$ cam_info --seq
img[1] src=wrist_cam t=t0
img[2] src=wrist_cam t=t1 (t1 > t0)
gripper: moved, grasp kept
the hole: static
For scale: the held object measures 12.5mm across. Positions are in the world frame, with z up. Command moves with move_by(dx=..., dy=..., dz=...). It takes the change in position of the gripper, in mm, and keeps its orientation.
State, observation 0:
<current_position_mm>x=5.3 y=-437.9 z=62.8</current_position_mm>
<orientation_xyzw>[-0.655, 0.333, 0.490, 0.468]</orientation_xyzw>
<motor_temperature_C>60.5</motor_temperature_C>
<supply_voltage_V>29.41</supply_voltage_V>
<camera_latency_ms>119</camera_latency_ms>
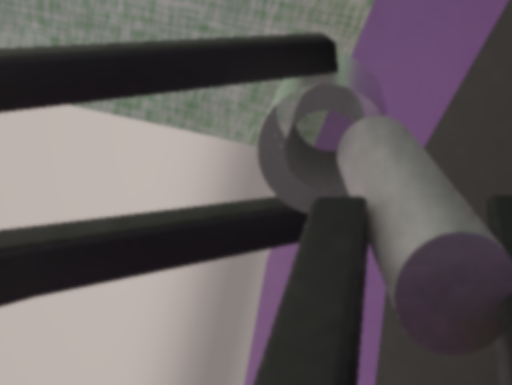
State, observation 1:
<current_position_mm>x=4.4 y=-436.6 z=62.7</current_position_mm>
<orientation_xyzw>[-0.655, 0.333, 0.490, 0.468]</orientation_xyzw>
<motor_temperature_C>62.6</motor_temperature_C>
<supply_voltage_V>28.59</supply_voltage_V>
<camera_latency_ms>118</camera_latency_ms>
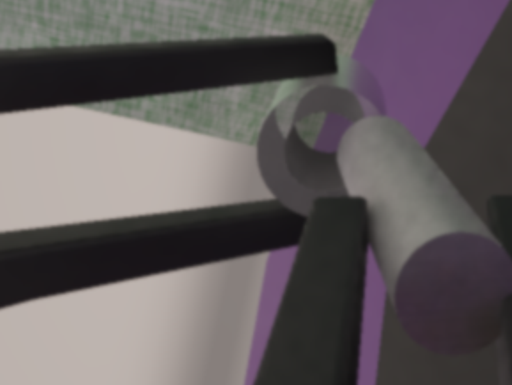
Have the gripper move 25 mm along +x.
move_by(dx=25.0, dy=0.0, dz=0.0)
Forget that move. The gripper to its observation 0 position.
move_by(dx=0.9, dy=-1.3, dz=0.1)
